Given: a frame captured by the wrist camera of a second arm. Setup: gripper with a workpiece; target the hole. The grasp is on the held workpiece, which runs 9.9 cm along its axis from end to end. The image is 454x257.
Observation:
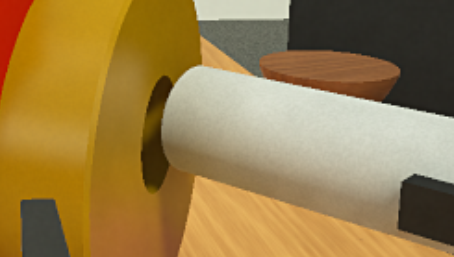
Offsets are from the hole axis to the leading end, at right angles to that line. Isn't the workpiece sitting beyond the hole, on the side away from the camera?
Yes
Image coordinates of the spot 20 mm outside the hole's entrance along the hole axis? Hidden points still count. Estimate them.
(228, 143)
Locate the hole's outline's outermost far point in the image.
(174, 135)
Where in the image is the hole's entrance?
(159, 134)
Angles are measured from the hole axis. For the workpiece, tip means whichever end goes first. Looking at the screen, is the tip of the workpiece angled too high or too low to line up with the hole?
Too high
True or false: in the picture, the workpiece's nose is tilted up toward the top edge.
True
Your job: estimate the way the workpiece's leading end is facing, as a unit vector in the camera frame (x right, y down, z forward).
[-0.71, -0.13, 0.69]
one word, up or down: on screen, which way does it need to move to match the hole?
down
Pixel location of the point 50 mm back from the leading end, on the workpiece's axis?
(358, 160)
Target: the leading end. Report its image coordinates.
(193, 118)
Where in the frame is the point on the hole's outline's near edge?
(142, 132)
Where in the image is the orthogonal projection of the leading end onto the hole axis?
(186, 137)
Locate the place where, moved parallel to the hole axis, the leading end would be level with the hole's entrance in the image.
(167, 114)
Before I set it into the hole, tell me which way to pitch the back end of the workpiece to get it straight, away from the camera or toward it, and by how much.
Away from the camera by 19°
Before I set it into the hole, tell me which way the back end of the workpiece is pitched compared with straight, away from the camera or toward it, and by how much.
Toward the camera by 19°
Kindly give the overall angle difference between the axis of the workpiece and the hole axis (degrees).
20°
